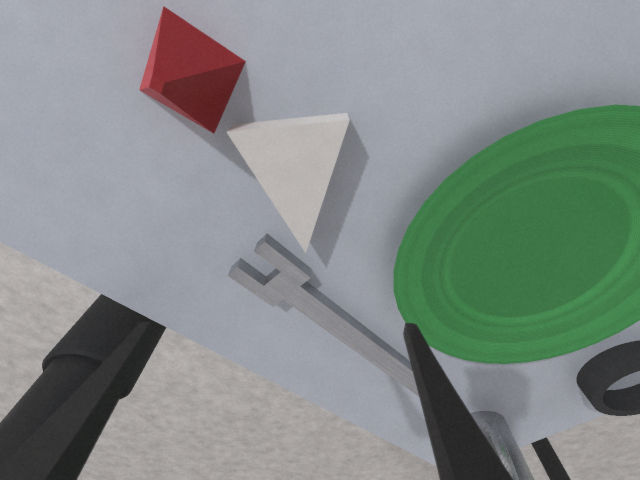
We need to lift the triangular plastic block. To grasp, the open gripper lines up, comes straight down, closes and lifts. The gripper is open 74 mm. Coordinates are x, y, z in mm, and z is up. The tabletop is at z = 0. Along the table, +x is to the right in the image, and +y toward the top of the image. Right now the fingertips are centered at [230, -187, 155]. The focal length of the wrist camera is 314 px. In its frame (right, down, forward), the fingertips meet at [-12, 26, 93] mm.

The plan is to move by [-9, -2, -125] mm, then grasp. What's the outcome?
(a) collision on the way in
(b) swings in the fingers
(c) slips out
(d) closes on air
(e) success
d
